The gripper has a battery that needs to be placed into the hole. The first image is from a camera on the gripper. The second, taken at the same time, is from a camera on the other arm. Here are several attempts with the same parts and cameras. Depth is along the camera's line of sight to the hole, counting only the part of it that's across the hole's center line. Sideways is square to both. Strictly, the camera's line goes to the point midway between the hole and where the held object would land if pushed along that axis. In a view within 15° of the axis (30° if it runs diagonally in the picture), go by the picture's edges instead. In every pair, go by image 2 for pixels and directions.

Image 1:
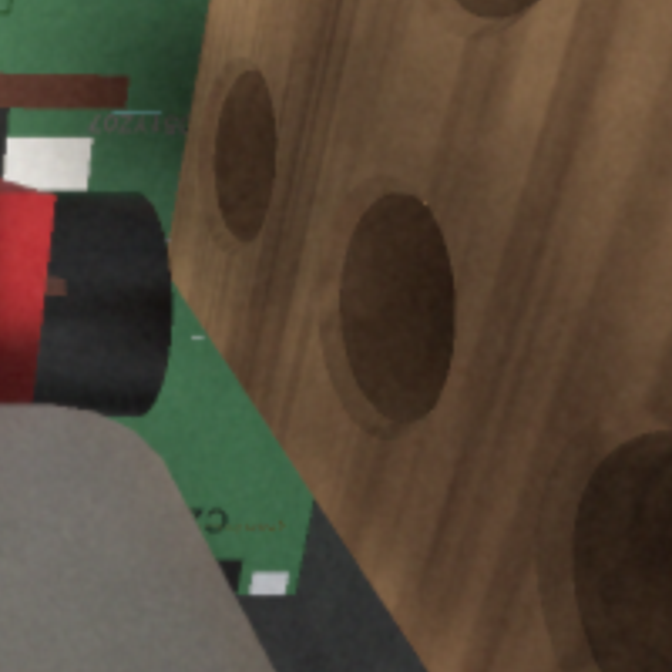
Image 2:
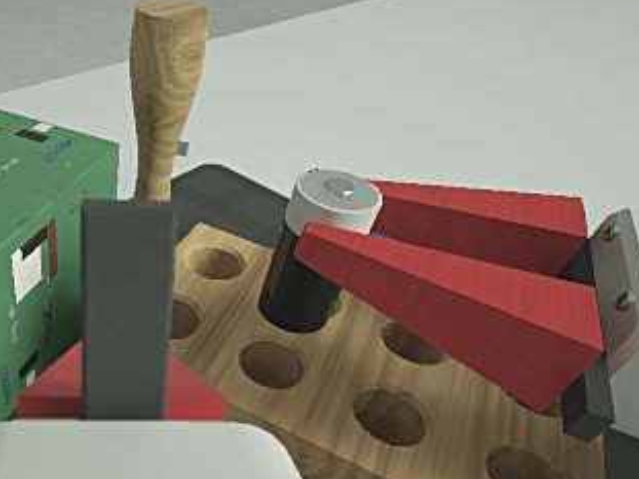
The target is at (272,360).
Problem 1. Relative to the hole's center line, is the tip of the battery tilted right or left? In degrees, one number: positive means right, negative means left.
0

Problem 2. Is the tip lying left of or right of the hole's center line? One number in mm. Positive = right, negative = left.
0.0
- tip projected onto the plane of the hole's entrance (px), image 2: (272,360)

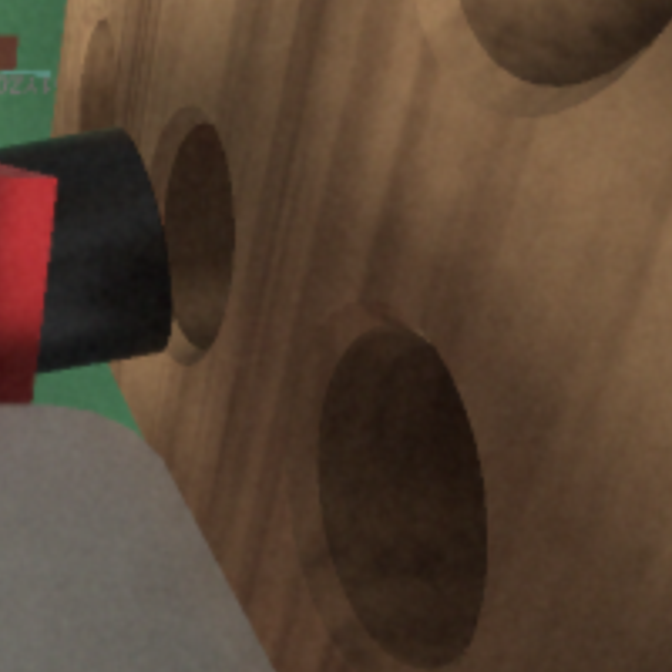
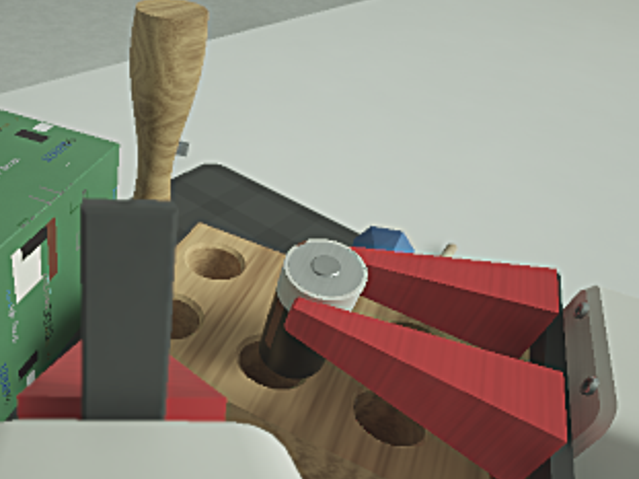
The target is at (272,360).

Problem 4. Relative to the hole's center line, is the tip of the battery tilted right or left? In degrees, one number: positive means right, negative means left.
+1

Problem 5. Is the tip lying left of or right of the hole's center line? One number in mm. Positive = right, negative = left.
+5.5
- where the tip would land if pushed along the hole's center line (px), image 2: (286,363)

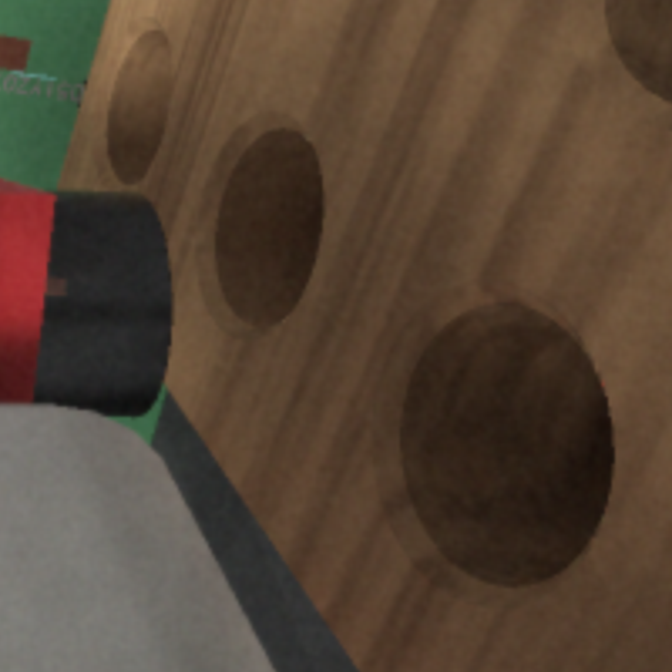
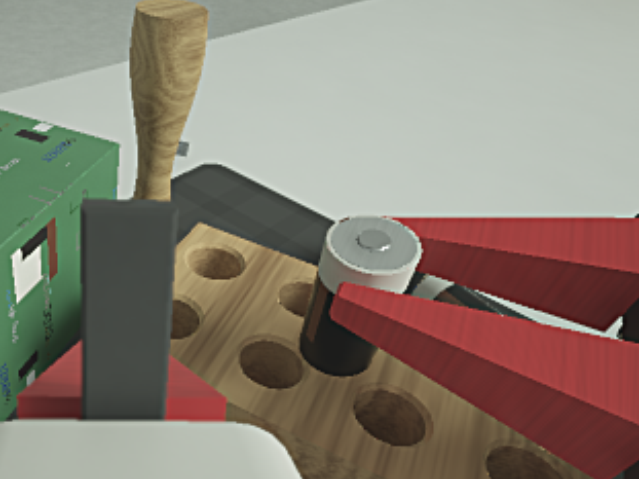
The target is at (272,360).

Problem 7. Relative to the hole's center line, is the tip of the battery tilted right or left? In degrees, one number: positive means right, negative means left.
+5

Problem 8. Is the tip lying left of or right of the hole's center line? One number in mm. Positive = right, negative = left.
+19.2
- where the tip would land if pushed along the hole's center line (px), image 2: (315,387)
